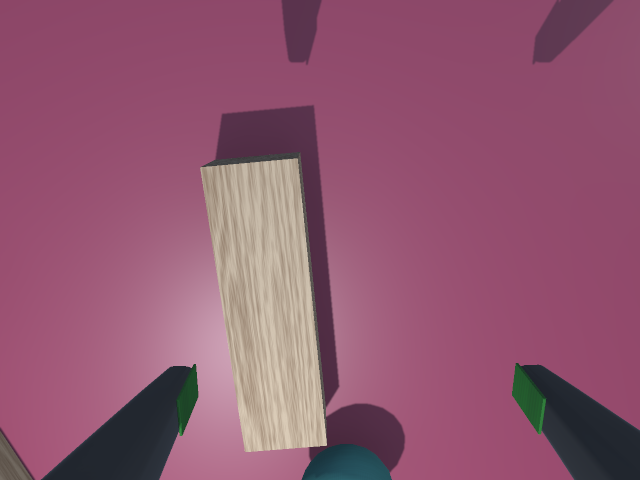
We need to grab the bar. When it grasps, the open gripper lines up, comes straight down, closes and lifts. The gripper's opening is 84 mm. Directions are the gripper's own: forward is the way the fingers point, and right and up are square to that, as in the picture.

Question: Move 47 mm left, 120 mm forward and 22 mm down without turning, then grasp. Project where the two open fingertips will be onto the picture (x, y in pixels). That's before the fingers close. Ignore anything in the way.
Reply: [167, 290] and [328, 290]

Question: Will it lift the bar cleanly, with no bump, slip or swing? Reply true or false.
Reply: true

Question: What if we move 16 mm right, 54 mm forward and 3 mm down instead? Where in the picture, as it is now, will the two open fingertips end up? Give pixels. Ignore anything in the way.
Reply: [275, 309] and [497, 308]

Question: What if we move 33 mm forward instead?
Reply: [221, 325] and [474, 324]
